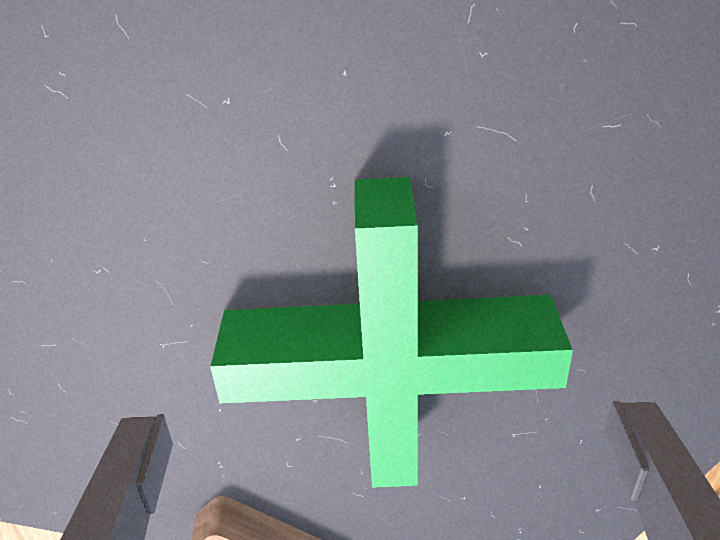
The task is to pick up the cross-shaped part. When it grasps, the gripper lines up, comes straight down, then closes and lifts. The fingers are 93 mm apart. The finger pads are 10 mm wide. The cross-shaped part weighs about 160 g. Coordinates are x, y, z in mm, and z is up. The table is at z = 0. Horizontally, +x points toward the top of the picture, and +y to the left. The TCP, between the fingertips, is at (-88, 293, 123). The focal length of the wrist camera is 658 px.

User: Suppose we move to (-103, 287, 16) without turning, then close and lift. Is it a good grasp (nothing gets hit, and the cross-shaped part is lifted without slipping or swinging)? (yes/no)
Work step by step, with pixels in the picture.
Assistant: Open fingertips: (261, 222) and (520, 213)
Their height above the table: 16 mm
Way in: clear.
The fingers overlap it by 18 mm from their tips.
Width at the pads: 20 mm
Once gripped, the pads press on it head-on.
Weight: about 160 g
Center of mass: (389, 347), 62 mm horizontally from the middle of where it's gripped
The pads can hold that.
Answer: yes
